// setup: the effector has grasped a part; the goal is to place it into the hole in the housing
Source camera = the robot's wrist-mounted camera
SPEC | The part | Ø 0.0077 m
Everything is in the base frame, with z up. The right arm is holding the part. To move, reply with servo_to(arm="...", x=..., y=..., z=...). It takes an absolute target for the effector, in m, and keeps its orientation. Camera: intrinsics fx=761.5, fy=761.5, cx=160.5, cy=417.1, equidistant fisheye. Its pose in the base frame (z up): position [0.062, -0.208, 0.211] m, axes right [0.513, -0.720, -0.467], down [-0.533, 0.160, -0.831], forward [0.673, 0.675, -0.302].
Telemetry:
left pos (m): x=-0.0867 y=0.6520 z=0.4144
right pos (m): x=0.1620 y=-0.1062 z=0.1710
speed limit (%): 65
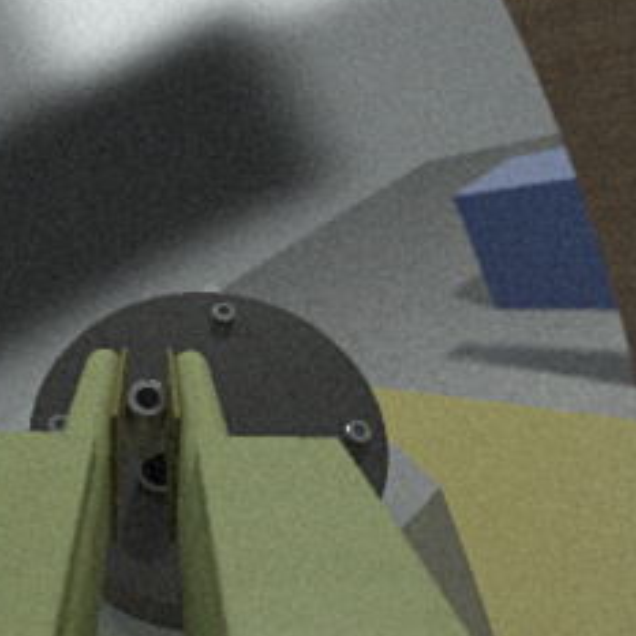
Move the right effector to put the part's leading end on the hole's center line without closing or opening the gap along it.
servo_to(arm="right", x=0.1639, y=-0.1092, z=0.1687)
